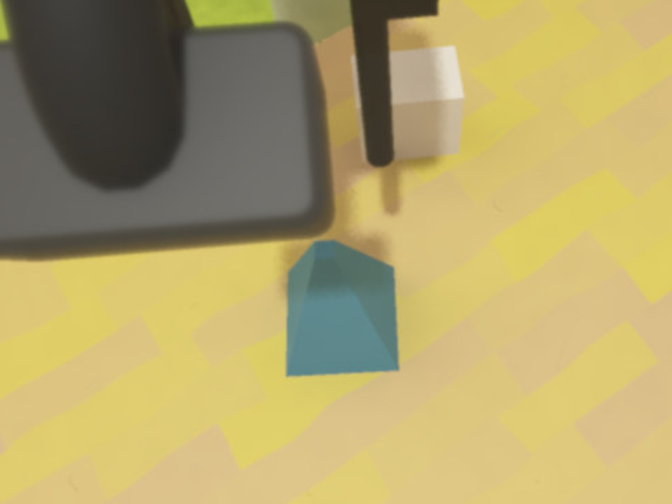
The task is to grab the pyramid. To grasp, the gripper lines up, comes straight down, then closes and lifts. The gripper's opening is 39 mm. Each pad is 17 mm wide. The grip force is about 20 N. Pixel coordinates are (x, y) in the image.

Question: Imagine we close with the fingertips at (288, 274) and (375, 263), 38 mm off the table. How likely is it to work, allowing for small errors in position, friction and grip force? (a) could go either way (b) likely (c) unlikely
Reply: b
